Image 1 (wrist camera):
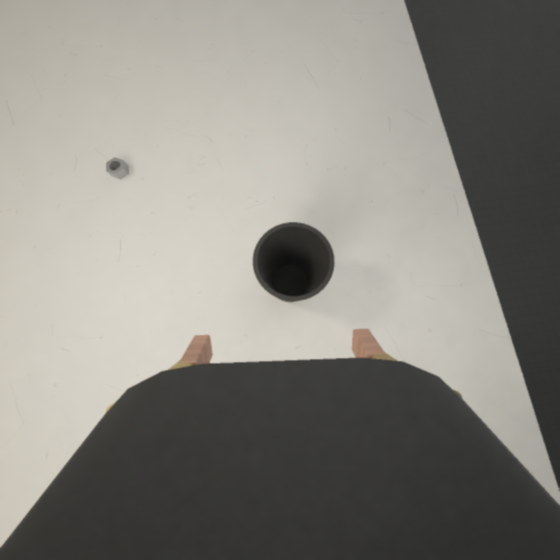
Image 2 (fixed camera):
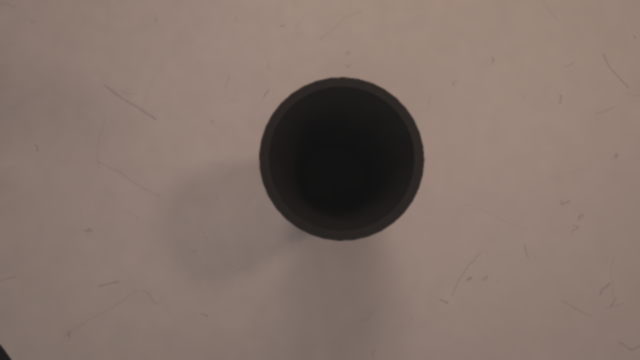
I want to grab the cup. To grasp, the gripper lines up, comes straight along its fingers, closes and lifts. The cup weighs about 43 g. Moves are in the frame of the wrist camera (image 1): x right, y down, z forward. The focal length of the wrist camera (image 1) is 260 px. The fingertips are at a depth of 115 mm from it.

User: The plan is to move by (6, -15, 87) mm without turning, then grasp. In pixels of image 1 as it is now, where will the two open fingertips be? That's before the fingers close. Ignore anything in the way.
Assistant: (249, 297) and (329, 294)

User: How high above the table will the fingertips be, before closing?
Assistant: 65 mm

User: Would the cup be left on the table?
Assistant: Yes.
